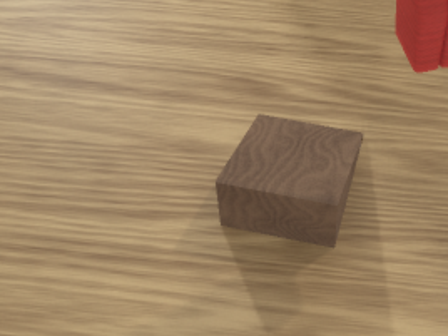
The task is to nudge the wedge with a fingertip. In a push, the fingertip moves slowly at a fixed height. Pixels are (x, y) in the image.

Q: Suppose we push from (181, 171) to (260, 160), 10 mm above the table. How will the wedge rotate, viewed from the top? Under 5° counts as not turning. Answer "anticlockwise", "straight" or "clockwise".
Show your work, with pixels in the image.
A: In the image, it goes mostly right.
The center of mass is at (290, 180).
The push's line passes above the center of mass.
Pushing right, above the center of mass, turns it clockwise.
Answer: clockwise
